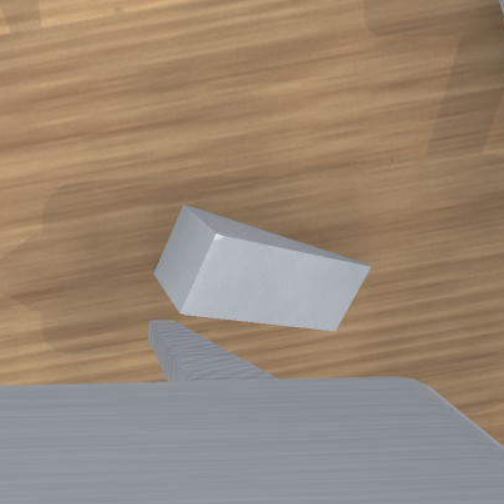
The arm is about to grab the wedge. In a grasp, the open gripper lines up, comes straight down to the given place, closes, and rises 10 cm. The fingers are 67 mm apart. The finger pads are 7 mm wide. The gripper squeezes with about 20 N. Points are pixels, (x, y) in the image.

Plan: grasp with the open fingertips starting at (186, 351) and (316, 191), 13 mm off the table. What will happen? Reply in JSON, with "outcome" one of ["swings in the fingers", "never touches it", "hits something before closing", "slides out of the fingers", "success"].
{"outcome": "success"}
